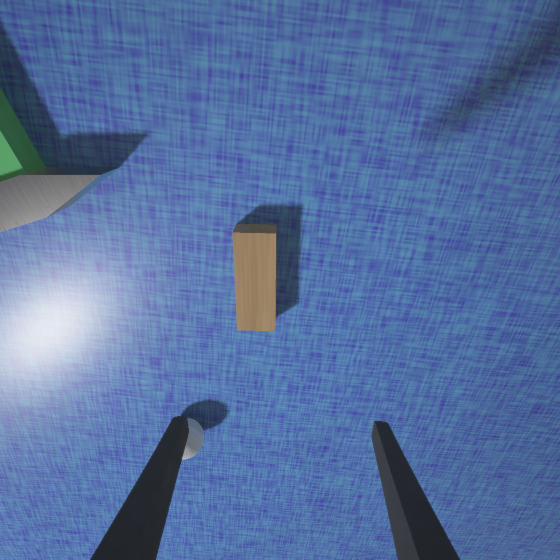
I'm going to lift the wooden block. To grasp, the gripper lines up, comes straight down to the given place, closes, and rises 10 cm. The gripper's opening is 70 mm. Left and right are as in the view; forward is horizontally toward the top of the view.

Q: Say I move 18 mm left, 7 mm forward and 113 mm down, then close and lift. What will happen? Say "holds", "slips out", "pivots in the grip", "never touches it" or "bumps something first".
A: holds
